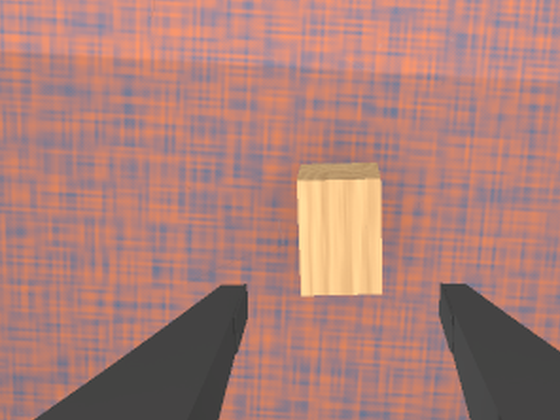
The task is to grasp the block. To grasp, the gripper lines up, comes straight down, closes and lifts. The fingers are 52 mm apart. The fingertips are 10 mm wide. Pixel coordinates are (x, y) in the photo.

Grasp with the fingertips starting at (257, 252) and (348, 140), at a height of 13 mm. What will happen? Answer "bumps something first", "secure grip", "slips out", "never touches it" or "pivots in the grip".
slips out
